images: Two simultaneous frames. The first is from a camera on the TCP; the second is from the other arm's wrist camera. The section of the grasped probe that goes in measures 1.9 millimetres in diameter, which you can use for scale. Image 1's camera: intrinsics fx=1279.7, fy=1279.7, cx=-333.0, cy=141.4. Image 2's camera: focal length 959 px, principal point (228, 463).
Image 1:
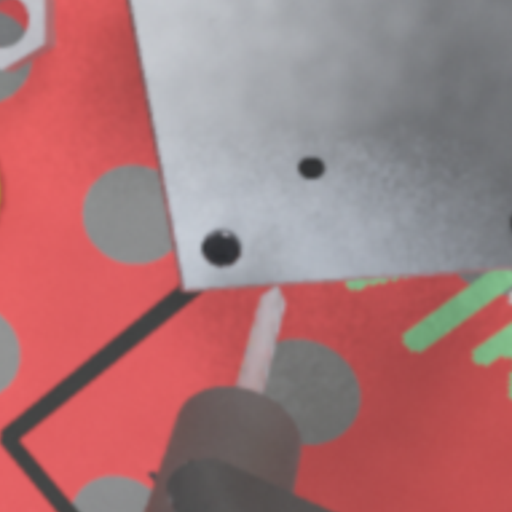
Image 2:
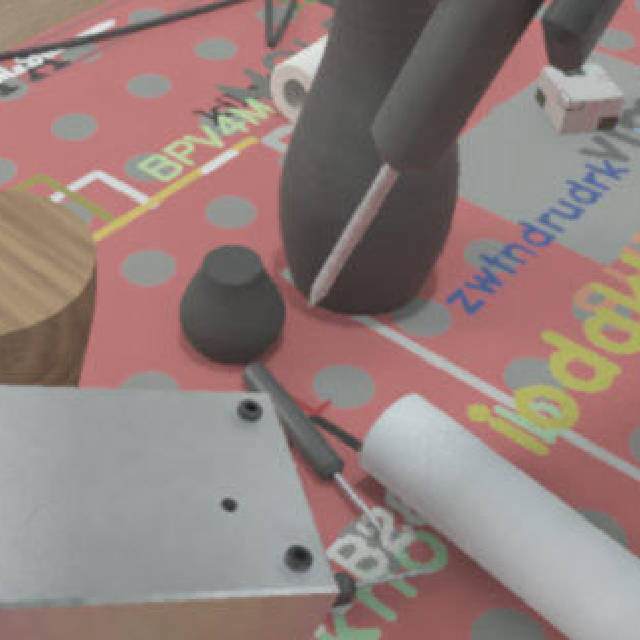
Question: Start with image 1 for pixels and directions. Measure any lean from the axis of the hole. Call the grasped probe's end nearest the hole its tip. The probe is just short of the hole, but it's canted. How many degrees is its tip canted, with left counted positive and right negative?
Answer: -2°
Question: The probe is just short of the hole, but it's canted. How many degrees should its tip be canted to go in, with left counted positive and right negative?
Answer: +2°
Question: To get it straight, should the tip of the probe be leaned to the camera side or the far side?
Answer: Lean it 7° to the far side.
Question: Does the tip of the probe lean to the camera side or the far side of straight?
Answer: It leans to the camera side, by 7°.
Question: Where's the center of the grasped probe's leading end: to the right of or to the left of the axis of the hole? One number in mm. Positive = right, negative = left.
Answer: -1.5
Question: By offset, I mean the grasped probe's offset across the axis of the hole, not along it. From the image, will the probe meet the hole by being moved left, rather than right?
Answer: No
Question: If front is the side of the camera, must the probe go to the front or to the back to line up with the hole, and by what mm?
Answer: To the back, 0.7 mm.
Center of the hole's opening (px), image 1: (311, 168)
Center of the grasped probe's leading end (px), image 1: (276, 287)
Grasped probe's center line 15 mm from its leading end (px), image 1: (252, 376)
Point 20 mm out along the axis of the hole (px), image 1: (304, 224)
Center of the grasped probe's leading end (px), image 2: (309, 306)
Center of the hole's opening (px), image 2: (229, 505)
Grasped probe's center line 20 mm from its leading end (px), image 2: (390, 171)
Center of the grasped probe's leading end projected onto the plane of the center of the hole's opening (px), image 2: (224, 512)
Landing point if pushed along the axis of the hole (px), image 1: (296, 160)
